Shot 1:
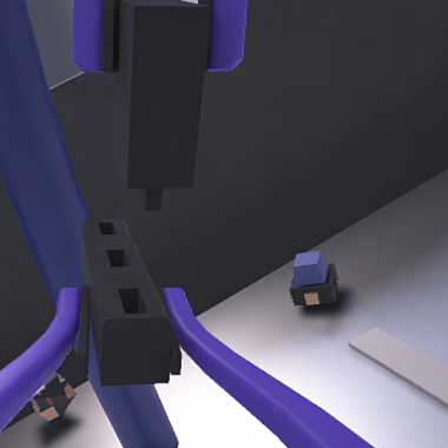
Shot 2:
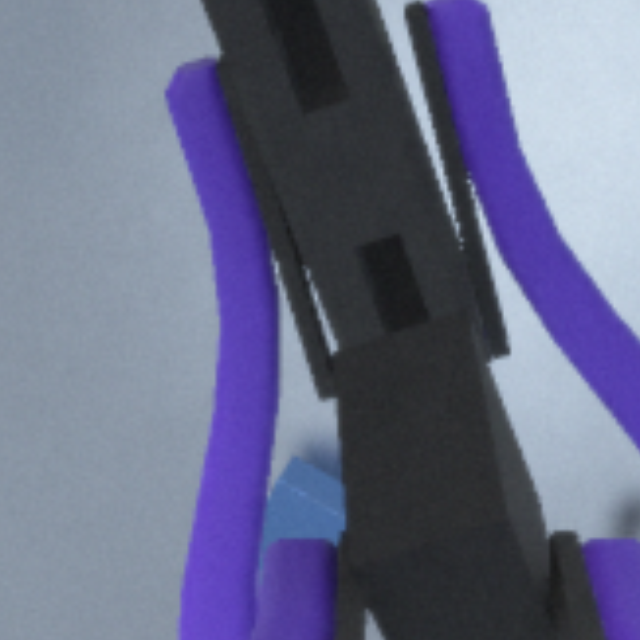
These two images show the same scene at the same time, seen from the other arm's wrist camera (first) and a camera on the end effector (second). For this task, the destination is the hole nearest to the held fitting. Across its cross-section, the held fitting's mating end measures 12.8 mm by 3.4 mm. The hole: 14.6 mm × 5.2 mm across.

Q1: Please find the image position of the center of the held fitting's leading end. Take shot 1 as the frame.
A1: (147, 200)
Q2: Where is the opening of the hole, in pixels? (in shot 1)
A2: (132, 300)
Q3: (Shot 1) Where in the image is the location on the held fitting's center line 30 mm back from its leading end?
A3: (156, 53)
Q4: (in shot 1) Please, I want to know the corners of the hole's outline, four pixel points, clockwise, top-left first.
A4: (117, 288), (138, 288), (148, 313), (125, 313)
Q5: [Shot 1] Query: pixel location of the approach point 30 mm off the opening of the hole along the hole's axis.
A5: (135, 172)
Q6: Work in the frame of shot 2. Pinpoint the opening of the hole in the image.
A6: (398, 300)
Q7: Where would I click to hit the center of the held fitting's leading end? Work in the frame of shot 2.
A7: (432, 389)
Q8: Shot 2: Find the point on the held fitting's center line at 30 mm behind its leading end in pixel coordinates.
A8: (463, 579)
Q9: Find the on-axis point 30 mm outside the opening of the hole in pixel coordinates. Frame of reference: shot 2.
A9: (407, 426)
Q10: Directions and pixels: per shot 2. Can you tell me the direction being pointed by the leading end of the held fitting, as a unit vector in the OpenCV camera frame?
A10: [-0.07, -0.61, 0.79]
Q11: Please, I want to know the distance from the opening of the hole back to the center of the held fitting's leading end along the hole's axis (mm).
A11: 23.8 mm
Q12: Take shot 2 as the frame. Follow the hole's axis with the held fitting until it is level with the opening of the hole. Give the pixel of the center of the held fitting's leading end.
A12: (422, 292)
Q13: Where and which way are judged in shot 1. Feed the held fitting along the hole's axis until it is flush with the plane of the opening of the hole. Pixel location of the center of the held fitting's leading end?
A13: (144, 300)
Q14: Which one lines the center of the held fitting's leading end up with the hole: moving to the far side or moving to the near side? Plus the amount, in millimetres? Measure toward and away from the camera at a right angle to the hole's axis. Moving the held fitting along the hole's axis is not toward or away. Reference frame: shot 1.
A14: Near side, 0.4 mm
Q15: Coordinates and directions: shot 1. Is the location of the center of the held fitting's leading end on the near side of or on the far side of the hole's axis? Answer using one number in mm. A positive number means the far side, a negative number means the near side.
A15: +0.4
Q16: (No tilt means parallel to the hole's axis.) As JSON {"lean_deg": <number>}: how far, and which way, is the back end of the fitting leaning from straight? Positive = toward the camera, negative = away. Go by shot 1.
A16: {"lean_deg": 7}
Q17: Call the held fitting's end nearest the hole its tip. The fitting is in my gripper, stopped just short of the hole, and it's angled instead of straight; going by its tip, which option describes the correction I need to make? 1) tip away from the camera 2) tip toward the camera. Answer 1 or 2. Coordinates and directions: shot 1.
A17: 2
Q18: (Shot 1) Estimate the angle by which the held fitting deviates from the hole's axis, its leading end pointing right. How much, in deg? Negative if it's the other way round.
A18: -1
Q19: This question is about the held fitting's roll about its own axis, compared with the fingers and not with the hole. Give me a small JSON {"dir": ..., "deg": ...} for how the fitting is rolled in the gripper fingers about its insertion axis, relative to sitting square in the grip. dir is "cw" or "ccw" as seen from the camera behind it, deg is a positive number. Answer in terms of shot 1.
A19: {"dir": "ccw", "deg": 20}
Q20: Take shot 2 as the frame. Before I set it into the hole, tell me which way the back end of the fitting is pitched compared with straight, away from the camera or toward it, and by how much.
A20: Away from the camera by 7°
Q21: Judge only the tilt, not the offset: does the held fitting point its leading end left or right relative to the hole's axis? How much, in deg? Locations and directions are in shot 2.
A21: Left, 2°
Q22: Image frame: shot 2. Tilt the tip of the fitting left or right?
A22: Right
